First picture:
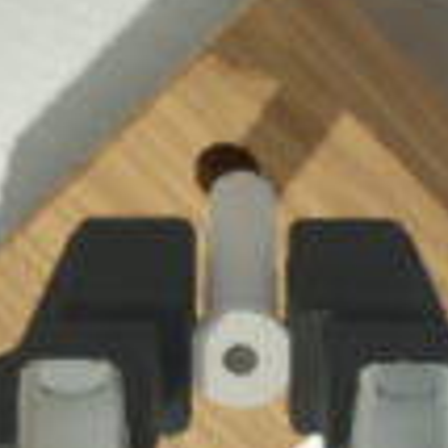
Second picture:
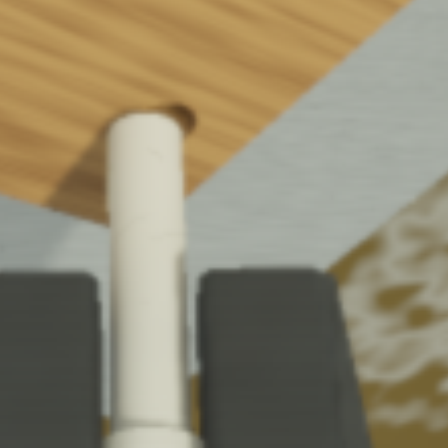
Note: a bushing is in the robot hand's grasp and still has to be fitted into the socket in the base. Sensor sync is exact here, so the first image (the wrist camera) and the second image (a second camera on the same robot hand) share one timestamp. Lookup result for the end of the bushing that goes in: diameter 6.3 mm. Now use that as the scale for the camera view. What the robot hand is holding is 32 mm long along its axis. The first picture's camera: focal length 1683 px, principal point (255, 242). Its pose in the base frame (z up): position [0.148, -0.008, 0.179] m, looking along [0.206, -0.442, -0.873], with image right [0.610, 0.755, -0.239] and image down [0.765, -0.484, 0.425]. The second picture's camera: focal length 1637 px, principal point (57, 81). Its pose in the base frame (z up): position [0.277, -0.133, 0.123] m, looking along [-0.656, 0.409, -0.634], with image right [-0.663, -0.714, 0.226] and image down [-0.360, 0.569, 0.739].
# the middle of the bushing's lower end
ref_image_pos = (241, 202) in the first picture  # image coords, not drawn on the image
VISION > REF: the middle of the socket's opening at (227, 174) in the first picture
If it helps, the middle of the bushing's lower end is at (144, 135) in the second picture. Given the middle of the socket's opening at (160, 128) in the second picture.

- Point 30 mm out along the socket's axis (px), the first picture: (133, 318)
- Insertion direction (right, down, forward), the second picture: [-0.23, -0.74, 0.63]
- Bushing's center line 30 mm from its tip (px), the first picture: (240, 349)
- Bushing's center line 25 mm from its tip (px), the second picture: (150, 395)
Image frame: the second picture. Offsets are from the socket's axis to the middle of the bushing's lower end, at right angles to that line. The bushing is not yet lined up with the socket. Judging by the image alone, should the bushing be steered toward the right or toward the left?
Toward the right
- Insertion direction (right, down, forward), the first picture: [0.24, -0.43, 0.87]
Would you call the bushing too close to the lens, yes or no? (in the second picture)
Yes
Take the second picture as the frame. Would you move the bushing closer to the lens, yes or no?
No
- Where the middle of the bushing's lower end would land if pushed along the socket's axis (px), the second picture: (139, 119)
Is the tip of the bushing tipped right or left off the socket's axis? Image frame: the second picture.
Right
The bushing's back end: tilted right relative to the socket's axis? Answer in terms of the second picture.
No
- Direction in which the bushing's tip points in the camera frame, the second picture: [0.01, -0.79, 0.62]
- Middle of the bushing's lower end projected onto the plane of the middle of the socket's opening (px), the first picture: (246, 194)
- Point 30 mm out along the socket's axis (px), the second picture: (264, 422)
